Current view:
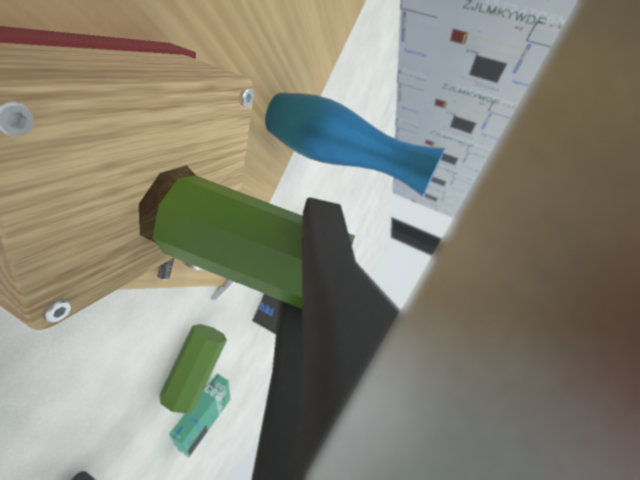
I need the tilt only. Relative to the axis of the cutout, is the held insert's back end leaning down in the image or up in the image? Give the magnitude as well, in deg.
Up, 6 degrees
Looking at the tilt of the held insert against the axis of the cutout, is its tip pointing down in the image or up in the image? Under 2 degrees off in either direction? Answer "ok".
Down
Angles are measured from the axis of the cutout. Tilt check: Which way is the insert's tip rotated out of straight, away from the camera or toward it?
The tip is rotated 10° toward the camera.
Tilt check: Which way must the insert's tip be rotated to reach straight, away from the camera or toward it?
The tip must be rotated 10° away from the camera.
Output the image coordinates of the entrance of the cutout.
(172, 205)
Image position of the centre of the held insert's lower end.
(180, 214)
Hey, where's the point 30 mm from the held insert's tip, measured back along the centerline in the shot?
(274, 250)
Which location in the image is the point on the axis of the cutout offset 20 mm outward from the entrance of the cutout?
(228, 234)
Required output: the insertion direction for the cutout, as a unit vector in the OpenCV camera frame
[-0.87, -0.42, 0.26]
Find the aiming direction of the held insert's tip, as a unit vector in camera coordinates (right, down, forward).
[-0.93, -0.35, 0.08]
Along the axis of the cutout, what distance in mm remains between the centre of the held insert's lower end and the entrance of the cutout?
2 mm
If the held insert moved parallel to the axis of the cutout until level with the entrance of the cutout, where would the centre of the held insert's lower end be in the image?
(173, 210)
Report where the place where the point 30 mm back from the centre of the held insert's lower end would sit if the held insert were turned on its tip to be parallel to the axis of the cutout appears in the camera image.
(265, 258)
